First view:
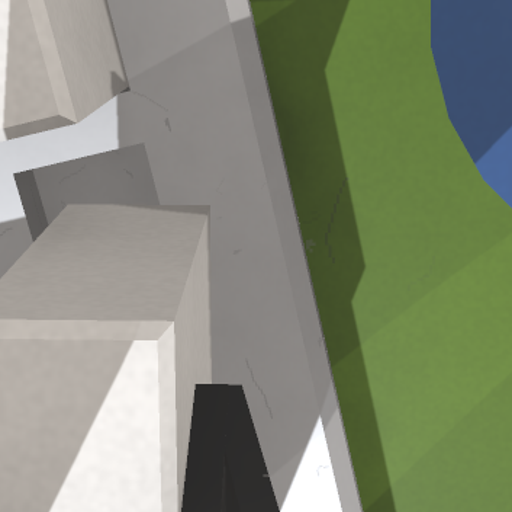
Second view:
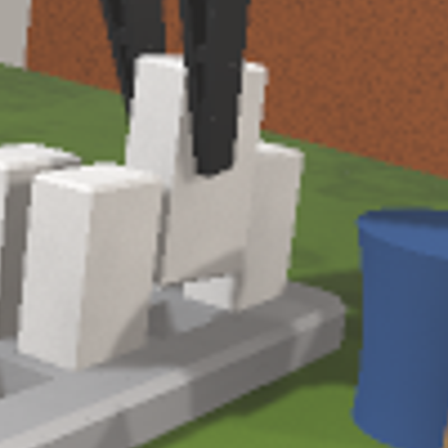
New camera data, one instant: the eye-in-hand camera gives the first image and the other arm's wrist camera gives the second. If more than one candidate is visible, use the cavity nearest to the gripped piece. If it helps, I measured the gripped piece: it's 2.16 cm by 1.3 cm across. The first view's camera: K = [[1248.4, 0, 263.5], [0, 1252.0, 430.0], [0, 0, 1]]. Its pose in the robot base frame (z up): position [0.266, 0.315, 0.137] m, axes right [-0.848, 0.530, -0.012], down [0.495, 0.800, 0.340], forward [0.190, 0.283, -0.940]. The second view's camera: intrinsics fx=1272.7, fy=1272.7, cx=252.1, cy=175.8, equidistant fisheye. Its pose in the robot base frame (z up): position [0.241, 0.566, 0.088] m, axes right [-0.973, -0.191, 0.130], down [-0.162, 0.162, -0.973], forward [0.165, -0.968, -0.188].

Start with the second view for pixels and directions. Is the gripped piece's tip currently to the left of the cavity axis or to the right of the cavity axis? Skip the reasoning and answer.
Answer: Right

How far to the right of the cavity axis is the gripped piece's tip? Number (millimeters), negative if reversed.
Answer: 1.7

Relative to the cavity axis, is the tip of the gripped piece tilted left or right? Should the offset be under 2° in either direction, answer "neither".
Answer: neither

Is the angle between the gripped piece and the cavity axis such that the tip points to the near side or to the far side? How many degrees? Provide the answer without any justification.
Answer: 0°

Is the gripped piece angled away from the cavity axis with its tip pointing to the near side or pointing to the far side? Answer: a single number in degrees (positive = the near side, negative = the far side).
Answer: 0

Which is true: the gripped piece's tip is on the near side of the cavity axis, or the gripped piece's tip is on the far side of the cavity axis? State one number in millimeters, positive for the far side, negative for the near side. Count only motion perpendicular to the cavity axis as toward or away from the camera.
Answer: -5.1

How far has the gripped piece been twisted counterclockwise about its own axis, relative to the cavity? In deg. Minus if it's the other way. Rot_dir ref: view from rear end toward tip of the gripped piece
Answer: -13
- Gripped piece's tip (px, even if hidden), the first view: [143, 316]
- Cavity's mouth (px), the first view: [107, 264]
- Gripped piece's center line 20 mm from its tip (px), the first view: [117, 381]
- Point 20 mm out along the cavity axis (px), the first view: [78, 314]
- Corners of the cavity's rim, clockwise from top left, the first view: [12, 173], [143, 142], [198, 351], [73, 379]
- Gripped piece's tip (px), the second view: [179, 272]
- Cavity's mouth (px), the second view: [165, 318]
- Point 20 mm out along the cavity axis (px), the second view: [176, 222]
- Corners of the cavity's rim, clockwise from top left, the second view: [105, 320], [167, 300], [222, 317], [162, 339]
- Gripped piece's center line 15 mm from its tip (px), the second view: [187, 197]
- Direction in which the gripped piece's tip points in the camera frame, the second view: [-0.12, 0.97, 0.19]
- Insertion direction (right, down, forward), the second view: [-0.13, 0.97, 0.19]
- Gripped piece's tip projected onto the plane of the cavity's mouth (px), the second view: [172, 327]
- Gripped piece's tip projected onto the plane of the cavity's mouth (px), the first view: [154, 288]
